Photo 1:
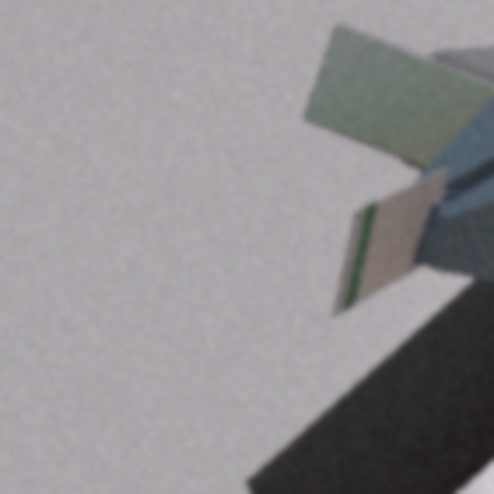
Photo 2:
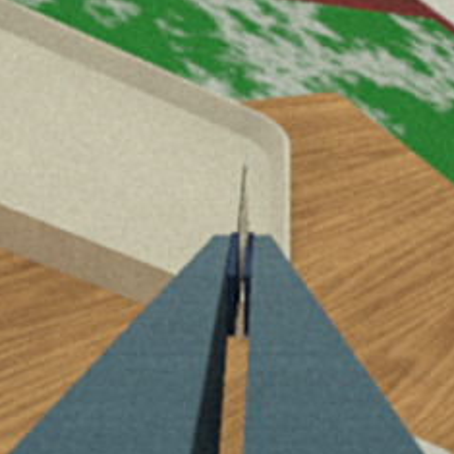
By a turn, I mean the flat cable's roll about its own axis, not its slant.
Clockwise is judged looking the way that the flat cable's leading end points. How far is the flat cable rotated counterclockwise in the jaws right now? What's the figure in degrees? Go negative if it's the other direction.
-6
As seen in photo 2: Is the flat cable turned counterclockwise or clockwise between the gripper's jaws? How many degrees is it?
Clockwise, 6 degrees
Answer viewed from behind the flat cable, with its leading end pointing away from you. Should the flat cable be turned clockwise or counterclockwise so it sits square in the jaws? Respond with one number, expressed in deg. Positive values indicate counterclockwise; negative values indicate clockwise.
6
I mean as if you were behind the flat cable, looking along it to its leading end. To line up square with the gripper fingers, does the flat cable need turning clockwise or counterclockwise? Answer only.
Counterclockwise
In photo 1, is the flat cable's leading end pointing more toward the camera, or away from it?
Toward
